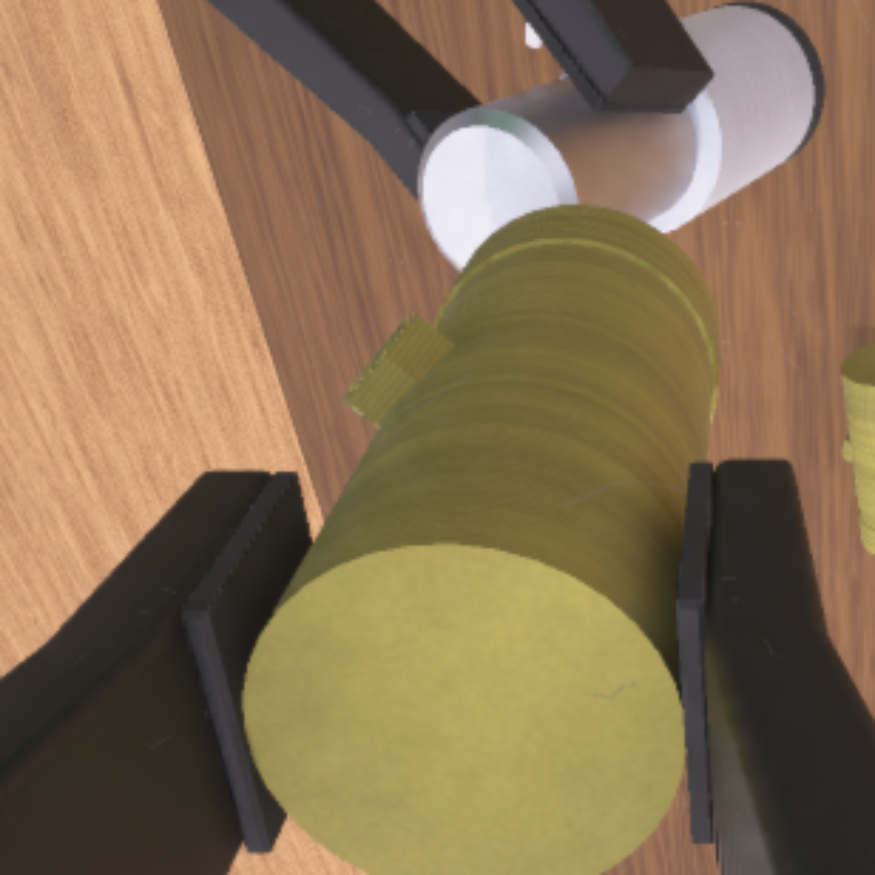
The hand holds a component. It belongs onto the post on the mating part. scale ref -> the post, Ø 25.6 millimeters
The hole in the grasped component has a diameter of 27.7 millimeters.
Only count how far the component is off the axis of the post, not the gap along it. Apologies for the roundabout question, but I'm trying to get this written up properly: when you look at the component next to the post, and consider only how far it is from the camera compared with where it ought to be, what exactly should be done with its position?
Move it farther from the camera
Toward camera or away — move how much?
10.3 mm away from the camera.
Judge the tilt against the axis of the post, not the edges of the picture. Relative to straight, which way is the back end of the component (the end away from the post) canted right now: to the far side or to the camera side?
Camera side
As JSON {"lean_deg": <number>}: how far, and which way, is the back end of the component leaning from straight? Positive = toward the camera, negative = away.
{"lean_deg": 16}
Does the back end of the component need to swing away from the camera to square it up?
Yes
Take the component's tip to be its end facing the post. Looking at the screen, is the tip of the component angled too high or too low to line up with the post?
Too high
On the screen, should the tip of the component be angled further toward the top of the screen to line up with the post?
No
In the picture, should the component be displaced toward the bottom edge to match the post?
No
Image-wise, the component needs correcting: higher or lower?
Higher
